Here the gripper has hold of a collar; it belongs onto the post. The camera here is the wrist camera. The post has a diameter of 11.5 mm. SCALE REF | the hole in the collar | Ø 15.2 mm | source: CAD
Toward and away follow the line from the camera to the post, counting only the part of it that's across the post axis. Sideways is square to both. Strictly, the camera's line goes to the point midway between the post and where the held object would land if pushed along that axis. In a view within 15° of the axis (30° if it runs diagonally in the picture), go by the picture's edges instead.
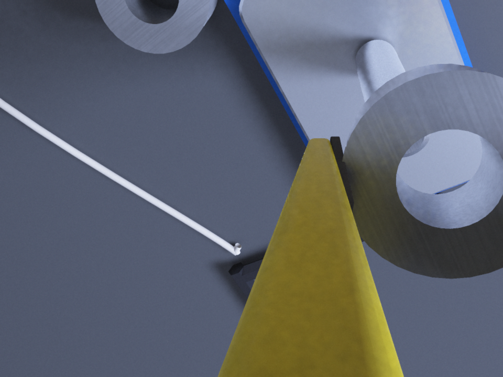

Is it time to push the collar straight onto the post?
Not yet. Swing the collar's back end 17° away from the camera, pivoting on its leading end. Move the collar 4 mm left. Then slide it straight on.
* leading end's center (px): (436, 154)
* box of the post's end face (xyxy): [383, 118, 424, 154]
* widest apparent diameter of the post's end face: 42 px
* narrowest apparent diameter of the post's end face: 35 px
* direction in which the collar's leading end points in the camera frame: [0.24, -0.28, 0.93]
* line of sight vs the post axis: 28°
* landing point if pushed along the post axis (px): (424, 127)
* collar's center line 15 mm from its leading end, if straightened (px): (457, 199)
